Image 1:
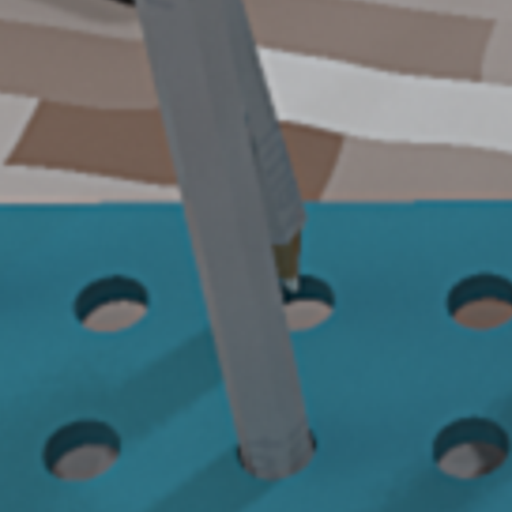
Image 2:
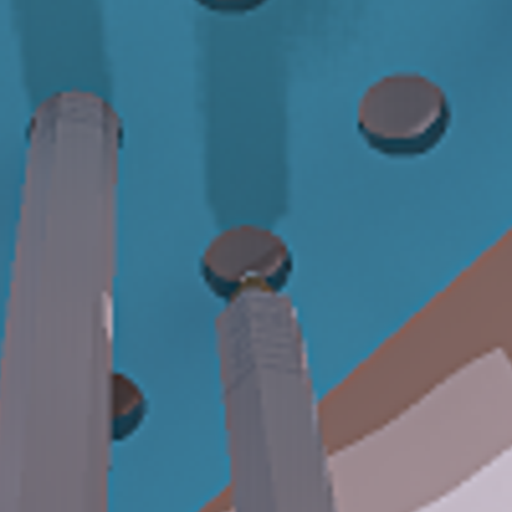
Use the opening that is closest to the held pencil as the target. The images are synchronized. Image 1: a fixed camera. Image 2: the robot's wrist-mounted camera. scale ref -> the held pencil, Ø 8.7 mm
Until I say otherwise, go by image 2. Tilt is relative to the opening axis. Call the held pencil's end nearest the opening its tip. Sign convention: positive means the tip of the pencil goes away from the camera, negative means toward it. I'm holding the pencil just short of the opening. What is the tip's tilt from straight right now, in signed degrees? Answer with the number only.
4
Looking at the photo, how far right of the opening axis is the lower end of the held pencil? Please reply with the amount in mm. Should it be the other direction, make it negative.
0.3
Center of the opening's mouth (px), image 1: (297, 302)
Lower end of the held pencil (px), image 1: (293, 289)
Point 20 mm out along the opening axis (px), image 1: (275, 193)
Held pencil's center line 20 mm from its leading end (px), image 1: (260, 185)
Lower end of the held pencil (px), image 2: (250, 274)
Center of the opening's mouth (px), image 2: (246, 265)
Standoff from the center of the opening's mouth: 2.2 mm
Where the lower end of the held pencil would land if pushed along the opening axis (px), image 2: (249, 265)
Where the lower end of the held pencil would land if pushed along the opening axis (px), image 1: (295, 300)
